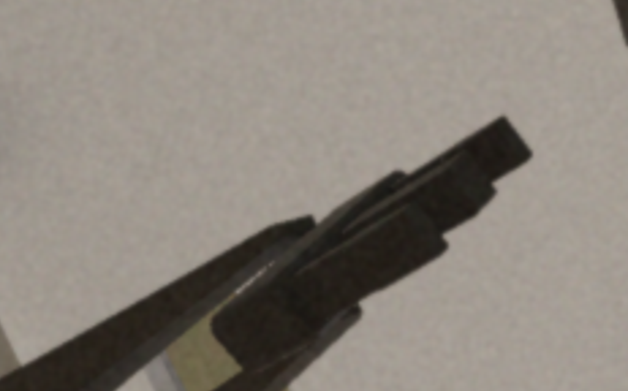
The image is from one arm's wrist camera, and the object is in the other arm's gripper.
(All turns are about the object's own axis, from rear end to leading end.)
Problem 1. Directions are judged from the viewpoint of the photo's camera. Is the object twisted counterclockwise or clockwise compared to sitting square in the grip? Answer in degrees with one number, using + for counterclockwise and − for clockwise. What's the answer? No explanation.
20
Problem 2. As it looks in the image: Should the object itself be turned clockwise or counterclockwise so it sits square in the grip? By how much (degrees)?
Clockwise, 20°
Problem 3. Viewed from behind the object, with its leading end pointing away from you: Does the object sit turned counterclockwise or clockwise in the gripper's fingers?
Clockwise
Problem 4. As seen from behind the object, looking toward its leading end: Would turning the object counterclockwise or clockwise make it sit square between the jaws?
Counterclockwise
